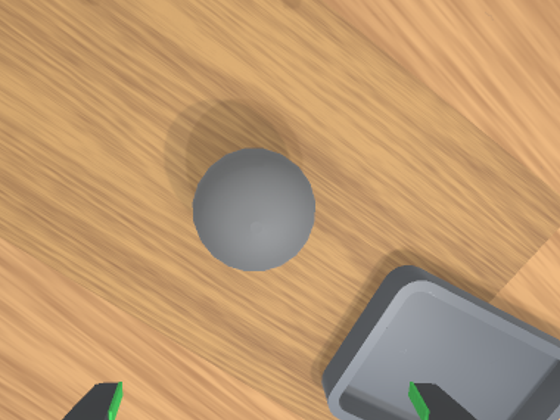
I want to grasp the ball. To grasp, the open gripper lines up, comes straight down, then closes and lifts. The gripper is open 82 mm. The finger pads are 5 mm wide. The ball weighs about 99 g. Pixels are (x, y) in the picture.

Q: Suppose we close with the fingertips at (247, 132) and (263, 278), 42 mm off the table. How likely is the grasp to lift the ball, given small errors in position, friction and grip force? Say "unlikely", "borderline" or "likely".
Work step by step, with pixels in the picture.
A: Way in: clear.
The fingers overlap it by 26 mm from their tips.
Width at the pads: 65 mm
Once gripped, the pads press on it about 10° from head-on.
Weight: about 99 g
Center of mass: (253, 210), 1 mm horizontally from the middle of where it's gripped
The pads can hold that.
Answer: likely
